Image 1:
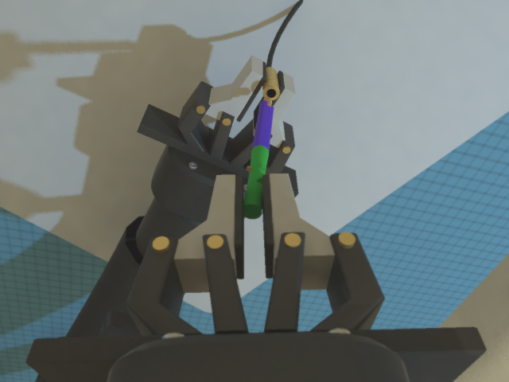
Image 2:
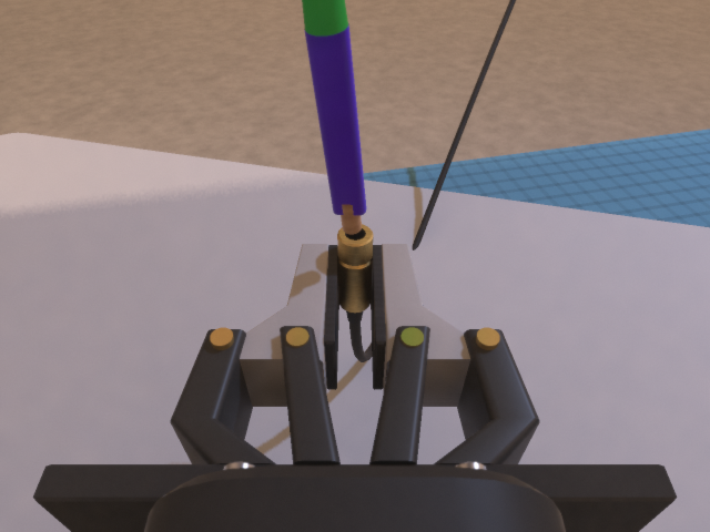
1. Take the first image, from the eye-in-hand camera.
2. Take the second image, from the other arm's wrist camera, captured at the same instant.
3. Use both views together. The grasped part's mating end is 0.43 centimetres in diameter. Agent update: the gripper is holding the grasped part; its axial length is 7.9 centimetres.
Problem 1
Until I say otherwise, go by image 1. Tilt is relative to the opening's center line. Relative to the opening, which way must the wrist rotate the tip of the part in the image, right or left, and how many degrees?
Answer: Left, 7 degrees

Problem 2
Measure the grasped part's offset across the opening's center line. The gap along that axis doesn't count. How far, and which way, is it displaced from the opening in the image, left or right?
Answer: 2 mm left

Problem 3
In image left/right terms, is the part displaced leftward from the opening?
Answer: Yes

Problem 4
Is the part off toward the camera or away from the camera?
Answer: away from the camera

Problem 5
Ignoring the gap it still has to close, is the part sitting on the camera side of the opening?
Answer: No

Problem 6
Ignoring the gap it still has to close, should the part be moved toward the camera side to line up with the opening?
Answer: Yes
